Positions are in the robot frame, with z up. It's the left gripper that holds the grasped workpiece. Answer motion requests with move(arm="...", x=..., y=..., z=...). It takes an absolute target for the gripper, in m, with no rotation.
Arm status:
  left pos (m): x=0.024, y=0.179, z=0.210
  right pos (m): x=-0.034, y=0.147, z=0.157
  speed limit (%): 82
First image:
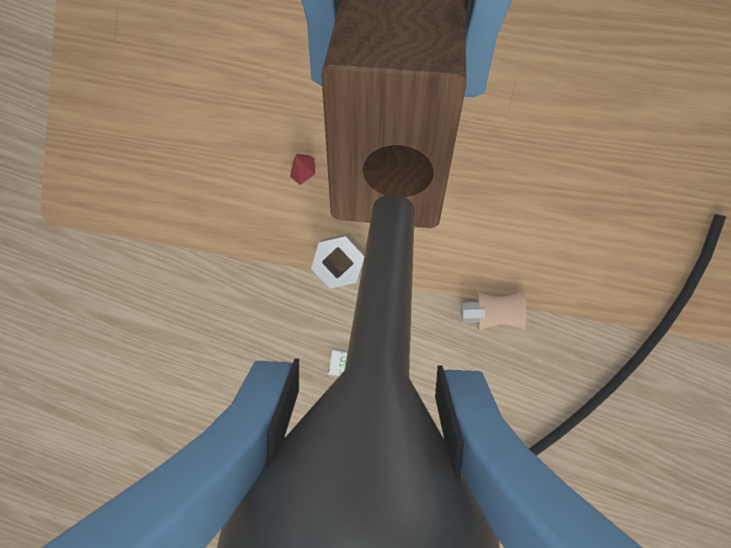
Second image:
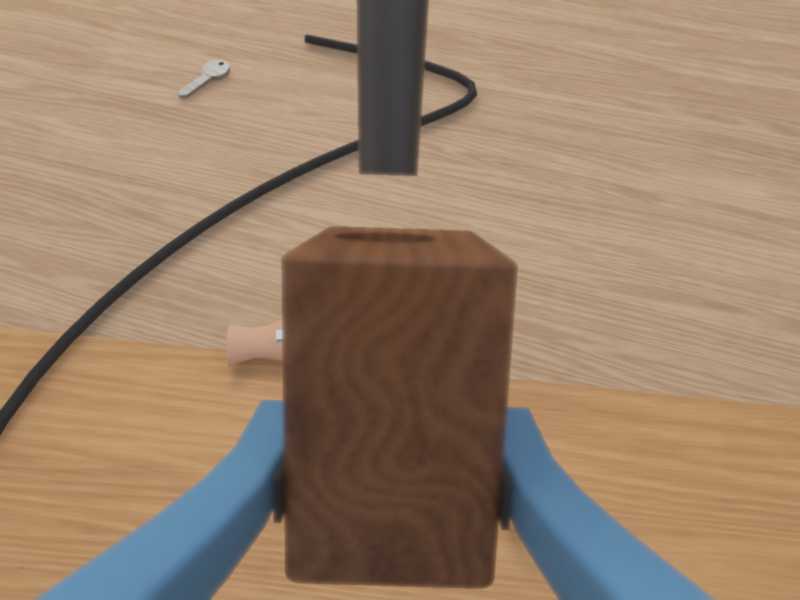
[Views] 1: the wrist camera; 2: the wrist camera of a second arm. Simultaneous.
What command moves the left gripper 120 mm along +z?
move(arm="left", x=0.024, y=0.179, z=0.330)
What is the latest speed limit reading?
82%
